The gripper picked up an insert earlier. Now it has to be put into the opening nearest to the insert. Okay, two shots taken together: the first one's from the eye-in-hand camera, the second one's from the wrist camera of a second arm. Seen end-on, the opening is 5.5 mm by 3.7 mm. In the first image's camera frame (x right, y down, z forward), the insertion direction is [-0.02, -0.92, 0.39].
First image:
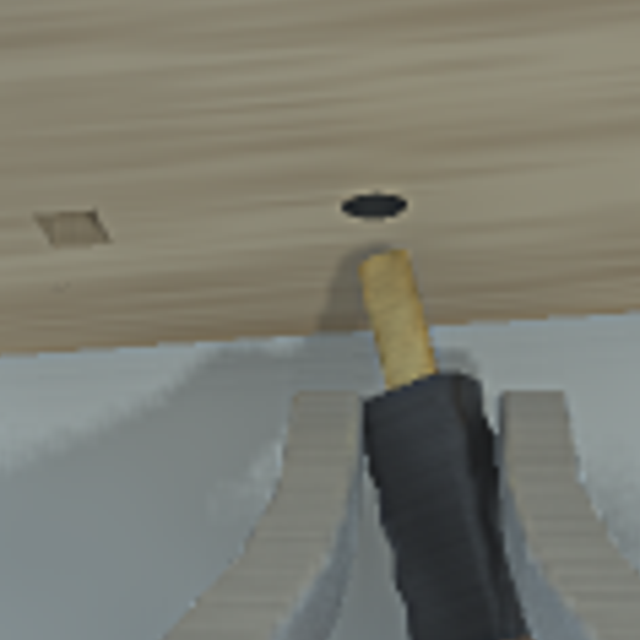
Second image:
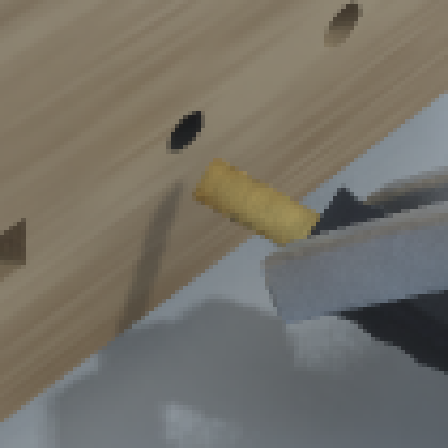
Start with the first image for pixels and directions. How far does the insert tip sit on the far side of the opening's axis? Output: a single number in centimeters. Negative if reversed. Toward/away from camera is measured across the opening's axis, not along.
0.39
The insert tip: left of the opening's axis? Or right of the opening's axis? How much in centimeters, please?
0.06 cm right
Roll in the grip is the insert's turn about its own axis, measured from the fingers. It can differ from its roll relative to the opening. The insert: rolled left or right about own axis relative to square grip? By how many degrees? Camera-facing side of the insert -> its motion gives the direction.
26° left
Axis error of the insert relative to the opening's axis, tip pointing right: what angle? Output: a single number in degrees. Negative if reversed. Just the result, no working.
-13
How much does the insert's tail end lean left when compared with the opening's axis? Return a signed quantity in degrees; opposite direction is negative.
-13
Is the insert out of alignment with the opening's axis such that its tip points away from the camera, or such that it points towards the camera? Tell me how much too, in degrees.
10° towards
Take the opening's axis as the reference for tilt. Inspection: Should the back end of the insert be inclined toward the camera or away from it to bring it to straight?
The back end should be inclined 10° toward the camera.
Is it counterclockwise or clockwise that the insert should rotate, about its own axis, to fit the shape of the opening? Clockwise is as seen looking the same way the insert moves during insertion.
clockwise
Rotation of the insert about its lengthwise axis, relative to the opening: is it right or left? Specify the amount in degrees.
21° left
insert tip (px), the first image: x=382, y=260
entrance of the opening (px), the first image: x=374, y=206
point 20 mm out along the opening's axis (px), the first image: x=374, y=422
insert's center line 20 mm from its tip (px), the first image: x=439, y=483
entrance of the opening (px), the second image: x=185, y=132
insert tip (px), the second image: x=204, y=177
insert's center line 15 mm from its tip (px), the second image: x=338, y=251
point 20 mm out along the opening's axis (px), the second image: x=354, y=220
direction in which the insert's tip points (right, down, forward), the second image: [-0.85, -0.51, 0.15]
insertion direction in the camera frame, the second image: [-0.74, -0.52, 0.42]
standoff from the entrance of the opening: 0.28 cm
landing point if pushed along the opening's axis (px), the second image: x=182, y=166
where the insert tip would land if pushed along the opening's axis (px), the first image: x=382, y=232
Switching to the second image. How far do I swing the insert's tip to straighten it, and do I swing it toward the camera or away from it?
16°, away from the camera
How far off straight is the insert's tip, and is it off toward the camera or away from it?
16°, toward the camera
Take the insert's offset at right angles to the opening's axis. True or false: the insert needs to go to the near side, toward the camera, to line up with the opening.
True
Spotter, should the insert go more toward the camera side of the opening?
Yes
